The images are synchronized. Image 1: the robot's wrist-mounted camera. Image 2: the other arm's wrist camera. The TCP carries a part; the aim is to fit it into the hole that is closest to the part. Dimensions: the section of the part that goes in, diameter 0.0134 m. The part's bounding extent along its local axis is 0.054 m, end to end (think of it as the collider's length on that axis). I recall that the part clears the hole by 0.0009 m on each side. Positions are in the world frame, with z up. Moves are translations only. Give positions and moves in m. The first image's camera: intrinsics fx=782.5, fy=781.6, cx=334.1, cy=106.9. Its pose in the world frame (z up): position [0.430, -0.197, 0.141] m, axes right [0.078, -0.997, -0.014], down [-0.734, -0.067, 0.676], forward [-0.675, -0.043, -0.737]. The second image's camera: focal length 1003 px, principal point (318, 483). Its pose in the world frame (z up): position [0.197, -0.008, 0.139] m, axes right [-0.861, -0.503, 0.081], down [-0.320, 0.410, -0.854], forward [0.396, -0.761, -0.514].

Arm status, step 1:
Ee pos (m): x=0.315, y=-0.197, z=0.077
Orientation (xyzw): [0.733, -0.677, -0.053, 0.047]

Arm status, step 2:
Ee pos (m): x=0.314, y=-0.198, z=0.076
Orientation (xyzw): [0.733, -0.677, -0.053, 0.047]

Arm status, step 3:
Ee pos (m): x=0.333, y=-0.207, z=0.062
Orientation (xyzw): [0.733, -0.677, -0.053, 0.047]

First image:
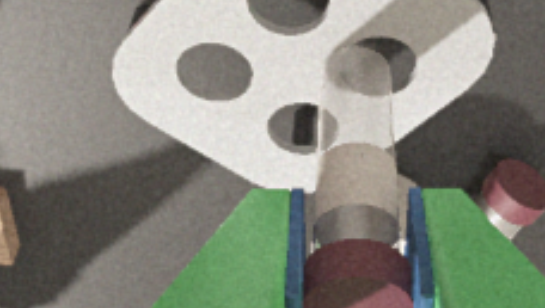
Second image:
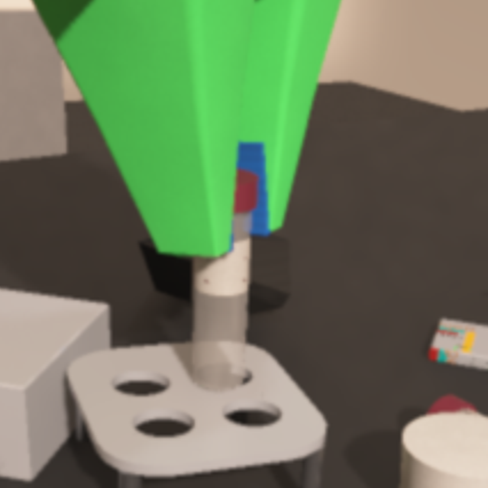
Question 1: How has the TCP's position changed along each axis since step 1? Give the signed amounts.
x=0.018, y=-0.010, z=-0.015
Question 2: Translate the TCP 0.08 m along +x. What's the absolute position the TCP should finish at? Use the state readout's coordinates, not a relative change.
x=0.413, y=-0.207, z=0.062
